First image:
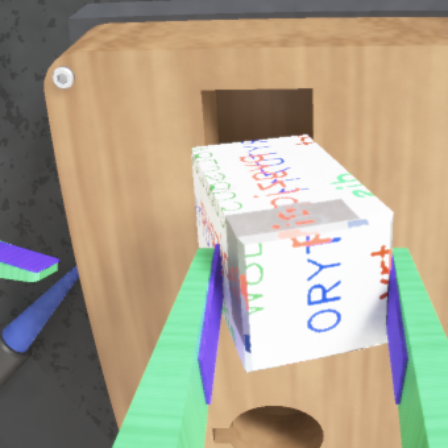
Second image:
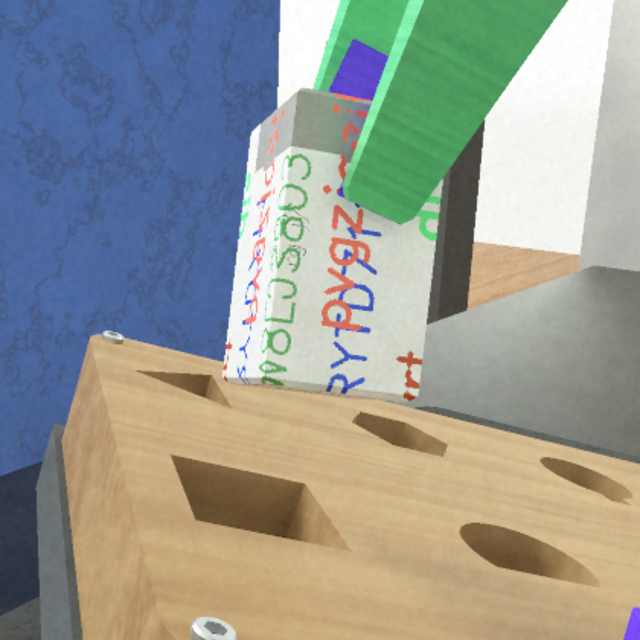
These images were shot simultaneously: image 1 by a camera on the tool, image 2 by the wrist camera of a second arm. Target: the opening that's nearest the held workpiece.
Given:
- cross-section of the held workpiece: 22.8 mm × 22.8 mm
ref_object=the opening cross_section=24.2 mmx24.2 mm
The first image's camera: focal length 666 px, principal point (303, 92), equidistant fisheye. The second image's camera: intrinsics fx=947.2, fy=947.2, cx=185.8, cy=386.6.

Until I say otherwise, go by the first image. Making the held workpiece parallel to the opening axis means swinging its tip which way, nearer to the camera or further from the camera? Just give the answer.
Nearer

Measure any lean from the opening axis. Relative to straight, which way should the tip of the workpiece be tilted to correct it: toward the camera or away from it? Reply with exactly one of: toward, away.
toward

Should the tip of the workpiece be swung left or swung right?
It should be swung right.

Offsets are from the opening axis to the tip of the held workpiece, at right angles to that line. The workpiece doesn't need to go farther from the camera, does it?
No, it doesn't.

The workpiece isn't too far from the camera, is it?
Yes, it is.

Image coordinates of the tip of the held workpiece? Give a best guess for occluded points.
(251, 194)

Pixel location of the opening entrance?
(258, 140)

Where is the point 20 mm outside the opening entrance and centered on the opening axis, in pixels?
(252, 183)

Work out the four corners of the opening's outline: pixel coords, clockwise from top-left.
(200, 90), (313, 88), (314, 187), (208, 188)

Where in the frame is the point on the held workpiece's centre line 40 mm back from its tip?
(317, 294)

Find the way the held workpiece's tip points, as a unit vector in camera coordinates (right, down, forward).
[-0.31, -0.23, 0.92]

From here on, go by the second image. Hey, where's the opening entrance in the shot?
(255, 500)

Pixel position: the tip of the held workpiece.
(313, 392)

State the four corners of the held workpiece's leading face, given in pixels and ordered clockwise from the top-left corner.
(228, 383), (267, 384), (408, 401), (352, 398)

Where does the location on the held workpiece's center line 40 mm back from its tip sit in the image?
(344, 129)

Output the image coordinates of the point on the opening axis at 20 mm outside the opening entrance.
(296, 381)

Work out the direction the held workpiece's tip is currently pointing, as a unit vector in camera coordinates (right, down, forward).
[-0.12, 0.99, -0.02]

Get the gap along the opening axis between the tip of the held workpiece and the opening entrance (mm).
19.1 mm

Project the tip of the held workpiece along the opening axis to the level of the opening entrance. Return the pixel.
(274, 505)

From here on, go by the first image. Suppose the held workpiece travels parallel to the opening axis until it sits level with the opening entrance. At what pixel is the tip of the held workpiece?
(257, 153)

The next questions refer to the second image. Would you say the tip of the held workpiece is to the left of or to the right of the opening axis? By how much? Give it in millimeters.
Right, 3.0 mm

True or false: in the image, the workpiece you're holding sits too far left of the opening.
False
